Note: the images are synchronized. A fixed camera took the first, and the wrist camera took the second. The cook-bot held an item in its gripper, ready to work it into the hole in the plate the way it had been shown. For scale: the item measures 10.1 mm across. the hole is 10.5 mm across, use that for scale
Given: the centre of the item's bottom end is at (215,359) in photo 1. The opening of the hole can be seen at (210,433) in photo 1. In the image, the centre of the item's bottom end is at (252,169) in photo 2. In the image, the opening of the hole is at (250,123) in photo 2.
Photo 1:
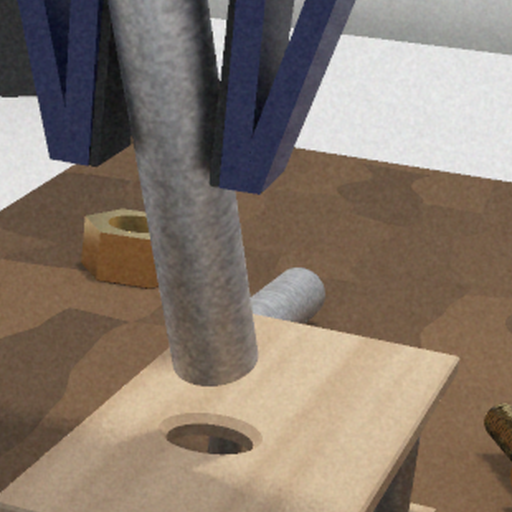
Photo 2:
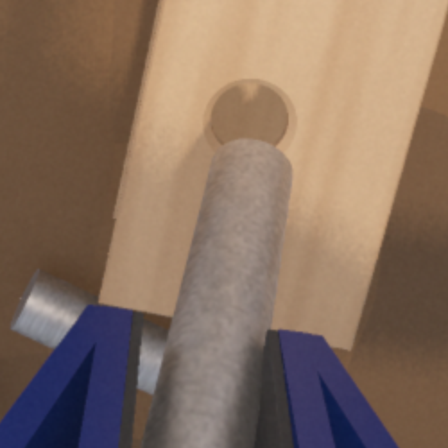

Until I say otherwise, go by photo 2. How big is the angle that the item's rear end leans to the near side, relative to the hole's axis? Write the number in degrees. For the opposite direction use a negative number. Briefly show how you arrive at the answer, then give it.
Tip at (252,169)
30 mm back along its center line: (207,395)
If it were straight, that would be at (271,321)
The difference has a component of 81.7 px to the far side
At about 9.4 px/mm, that's 81.7 / 9.4 = 8.7 mm
Its rear end leans asin(8.7 / 30) = 17° that way, so its tip points to the near side
=> -17
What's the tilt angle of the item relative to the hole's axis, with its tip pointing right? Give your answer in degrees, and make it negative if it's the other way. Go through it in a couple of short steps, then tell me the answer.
Tip at (252,169)
30 mm back along its center line: (207,395)
If it were straight, that would be at (271,321)
The difference has a component of 74.7 px left
At about 10.73 px/mm, that's 74.7 / 10.73 = 7.0 mm
Its rear end leans asin(7.0 / 30) = 13° that way, so its tip points right
=> 13
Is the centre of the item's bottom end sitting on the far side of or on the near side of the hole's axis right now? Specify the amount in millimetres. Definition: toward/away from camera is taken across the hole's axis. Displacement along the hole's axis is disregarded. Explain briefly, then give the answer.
Photo 2: tip at (252,169), hole at (250,123)
Photo 1: tip at (215,359), hole at (210,433)
Let g be the gap along the axis, d the offset away from photo 2's camera, and s the offset to the right in photo 2
s ≈ -0.5 mm
In photo 2 it looks 5.6 mm out along the axis: 0.41 g + 0.91 d = 5.6
In photo 1 it looks 8.6 mm out along the axis: 0.92 g - 0.38 d + 0.02 s = 8.6
Solving: g = 10.0 mm, d = 1.6 mm
=> far side, 1.6 mm
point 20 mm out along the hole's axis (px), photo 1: (228,274)
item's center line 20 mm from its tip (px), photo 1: (192,216)
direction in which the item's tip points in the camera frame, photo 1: [0.14, 0.82, 0.55]
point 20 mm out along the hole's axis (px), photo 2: (260,196)
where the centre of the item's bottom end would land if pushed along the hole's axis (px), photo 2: (247,135)
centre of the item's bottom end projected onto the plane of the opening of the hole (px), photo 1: (206,438)
